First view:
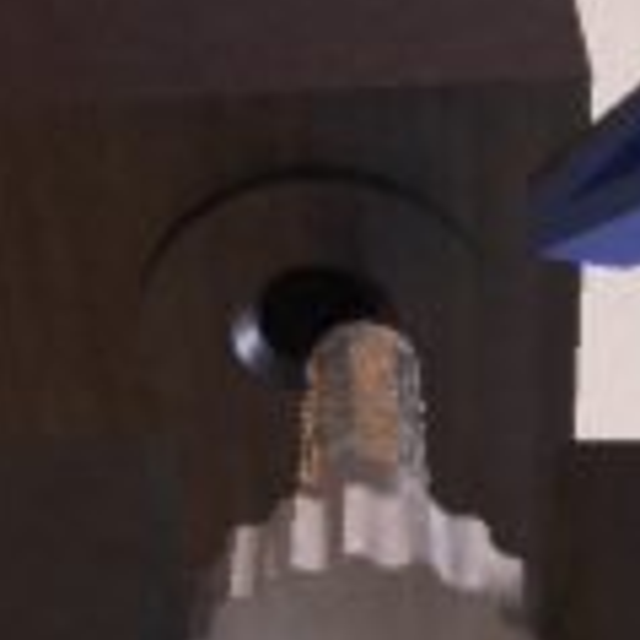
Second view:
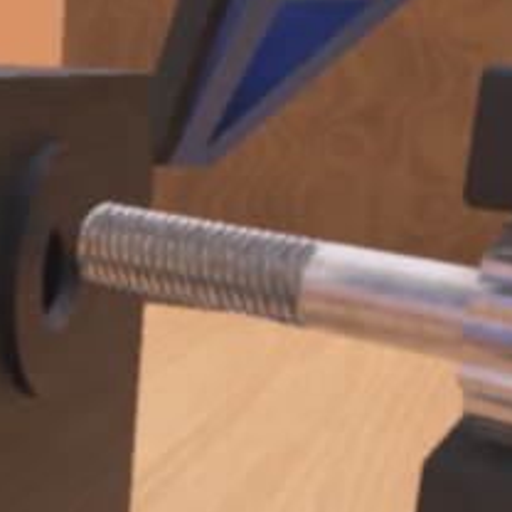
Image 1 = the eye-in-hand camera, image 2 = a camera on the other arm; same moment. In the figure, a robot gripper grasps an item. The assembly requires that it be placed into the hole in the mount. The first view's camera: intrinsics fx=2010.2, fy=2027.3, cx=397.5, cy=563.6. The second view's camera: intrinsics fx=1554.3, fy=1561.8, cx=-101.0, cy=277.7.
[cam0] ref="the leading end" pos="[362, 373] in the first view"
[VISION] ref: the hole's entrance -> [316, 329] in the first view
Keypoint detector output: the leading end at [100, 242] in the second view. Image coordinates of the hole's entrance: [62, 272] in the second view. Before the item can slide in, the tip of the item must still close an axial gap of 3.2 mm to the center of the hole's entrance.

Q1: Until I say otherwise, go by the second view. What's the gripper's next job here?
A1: Tilt the item's back end 4.6° toward the top of the picture and 19.9° to the far side, pivoting on its leading end. Move the item 3.3 mm toward the bottom of the picture and 1.2 mm to the near side. Then guide it straight in.
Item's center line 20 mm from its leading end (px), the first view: [362, 487]
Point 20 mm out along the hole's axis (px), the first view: [326, 529]
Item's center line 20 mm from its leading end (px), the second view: [276, 278]
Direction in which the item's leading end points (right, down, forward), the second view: [-0.69, -0.17, 0.70]
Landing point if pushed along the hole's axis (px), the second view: [69, 239]
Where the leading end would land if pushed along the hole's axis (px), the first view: [360, 344]
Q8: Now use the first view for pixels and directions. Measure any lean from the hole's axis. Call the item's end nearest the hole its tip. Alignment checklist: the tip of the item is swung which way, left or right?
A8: right
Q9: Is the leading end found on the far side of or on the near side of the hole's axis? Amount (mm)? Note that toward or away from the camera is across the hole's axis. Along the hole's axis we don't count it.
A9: 1.6 mm to the far side
